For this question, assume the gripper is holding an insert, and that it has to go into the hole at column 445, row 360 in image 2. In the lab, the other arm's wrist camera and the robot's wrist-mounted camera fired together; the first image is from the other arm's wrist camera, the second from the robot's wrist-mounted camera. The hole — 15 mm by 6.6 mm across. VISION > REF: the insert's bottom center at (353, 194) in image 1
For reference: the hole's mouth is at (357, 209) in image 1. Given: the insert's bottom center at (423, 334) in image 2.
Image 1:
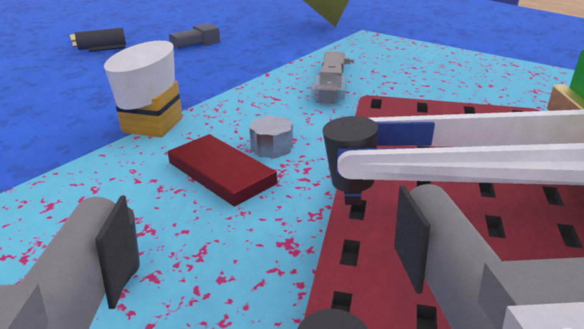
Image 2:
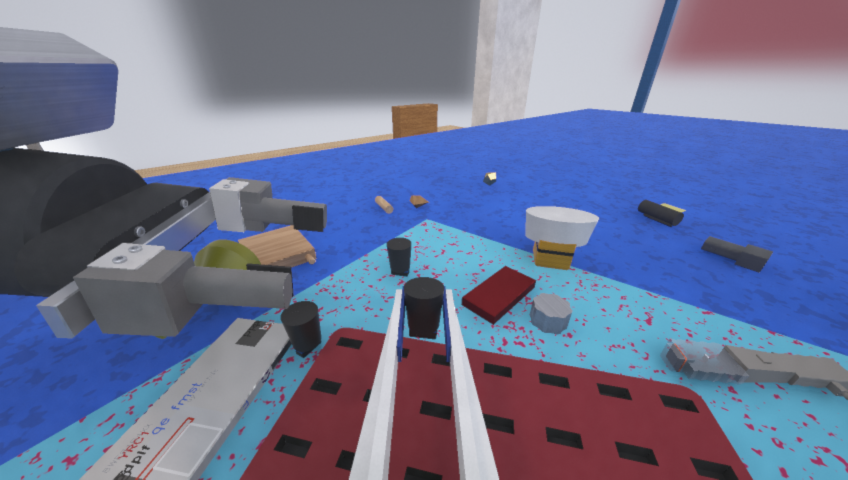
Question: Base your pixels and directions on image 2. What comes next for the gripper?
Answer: Swing the insert's upper end 6 degrees toward the camera, pivoting on its bottom. Roll it 4 degrees clockwise, as seen from its upper end. Shift the insert 12 mm right and 3 mm toward the camera. Then slide it straight in.
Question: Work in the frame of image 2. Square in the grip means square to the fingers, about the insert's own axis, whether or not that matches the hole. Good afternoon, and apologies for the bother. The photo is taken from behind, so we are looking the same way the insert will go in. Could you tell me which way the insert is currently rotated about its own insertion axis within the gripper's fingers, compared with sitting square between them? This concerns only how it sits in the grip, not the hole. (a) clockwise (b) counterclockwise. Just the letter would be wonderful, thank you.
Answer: a
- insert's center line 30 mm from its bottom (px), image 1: (350, 128)
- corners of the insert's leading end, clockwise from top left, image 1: (347, 185), (361, 185), (360, 205), (345, 205)
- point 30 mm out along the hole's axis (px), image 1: (362, 150)
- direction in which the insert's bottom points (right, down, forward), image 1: [0.11, 0.85, 0.51]
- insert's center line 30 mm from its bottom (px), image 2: (424, 287)
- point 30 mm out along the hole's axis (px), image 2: (447, 321)
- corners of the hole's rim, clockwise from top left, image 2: (433, 353), (459, 358), (457, 368), (431, 363)
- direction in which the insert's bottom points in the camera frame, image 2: [-0.01, 0.92, 0.40]
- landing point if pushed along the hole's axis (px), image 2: (423, 354)
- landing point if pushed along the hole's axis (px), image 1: (351, 226)
